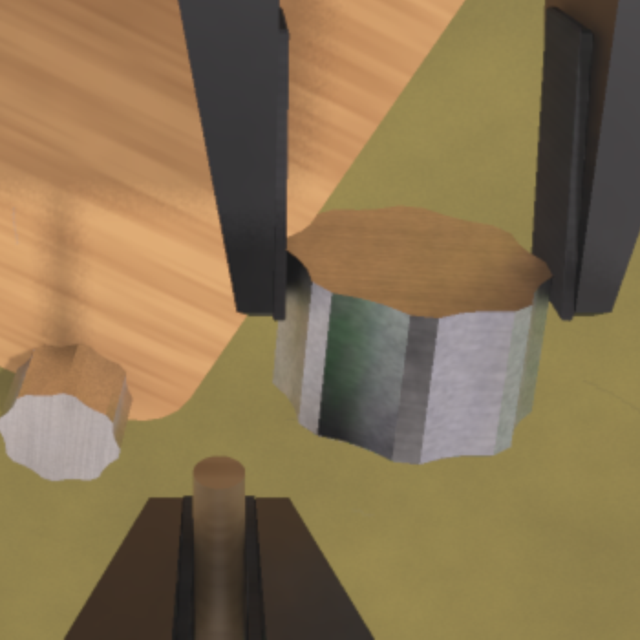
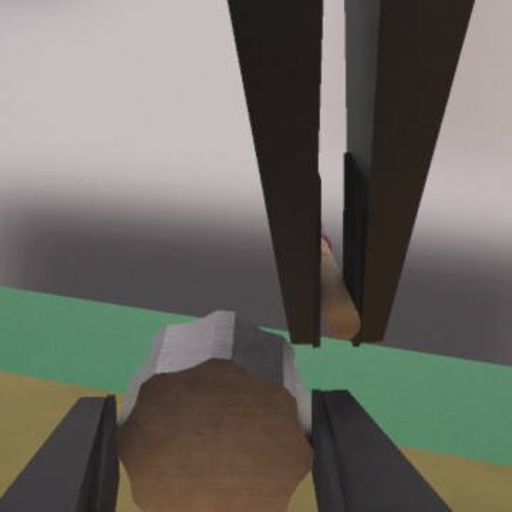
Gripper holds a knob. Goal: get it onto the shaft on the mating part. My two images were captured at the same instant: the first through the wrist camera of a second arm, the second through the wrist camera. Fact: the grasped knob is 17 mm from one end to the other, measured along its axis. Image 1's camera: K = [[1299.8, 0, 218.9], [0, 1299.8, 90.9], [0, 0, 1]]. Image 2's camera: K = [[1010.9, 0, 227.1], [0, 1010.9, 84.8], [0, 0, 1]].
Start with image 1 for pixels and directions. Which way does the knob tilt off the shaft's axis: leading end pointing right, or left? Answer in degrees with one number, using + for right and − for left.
-4
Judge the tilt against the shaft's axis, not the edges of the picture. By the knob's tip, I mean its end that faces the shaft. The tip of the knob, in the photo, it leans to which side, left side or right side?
left
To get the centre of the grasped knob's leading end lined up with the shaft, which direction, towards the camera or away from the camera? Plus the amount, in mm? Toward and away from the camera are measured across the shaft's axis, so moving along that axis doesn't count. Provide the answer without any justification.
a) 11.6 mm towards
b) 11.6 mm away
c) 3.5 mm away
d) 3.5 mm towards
a
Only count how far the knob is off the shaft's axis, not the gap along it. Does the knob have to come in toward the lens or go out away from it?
in
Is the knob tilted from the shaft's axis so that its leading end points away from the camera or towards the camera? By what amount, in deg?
towards, 4°
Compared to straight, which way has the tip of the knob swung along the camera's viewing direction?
Toward the camera
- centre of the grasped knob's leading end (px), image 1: (400, 393)
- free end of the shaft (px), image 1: (219, 472)
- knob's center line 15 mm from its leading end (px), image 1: (415, 269)
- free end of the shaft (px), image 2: (343, 323)
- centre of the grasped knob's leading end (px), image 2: (219, 394)
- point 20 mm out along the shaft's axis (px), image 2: (362, 374)
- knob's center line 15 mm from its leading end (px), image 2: (214, 445)
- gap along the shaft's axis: 3.0 mm
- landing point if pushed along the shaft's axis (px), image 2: (219, 386)
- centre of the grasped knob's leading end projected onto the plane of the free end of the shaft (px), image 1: (399, 415)
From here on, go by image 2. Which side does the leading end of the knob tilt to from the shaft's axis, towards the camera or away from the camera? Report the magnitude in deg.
towards, 3°
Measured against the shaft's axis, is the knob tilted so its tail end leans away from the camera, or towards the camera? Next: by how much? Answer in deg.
away, 3°
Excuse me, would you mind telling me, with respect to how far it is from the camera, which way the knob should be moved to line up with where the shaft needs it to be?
Nearer the camera
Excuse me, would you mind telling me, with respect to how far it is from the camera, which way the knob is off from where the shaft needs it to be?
Too far from the camera
